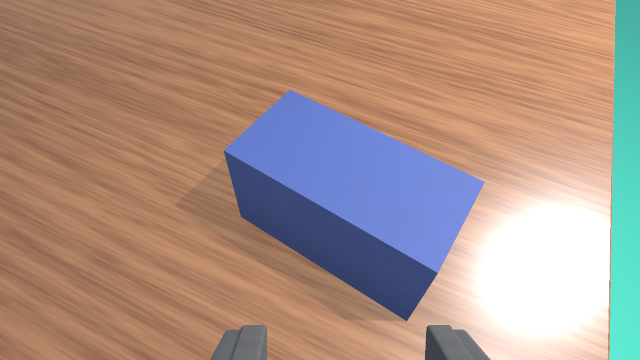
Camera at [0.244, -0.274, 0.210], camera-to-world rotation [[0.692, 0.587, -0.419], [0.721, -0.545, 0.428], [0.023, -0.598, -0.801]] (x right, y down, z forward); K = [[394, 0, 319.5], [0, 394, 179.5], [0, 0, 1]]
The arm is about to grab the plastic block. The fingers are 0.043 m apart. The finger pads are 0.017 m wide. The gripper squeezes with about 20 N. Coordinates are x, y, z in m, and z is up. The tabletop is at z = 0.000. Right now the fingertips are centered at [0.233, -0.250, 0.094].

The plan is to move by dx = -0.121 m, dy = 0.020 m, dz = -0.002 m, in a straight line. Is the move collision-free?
Yes
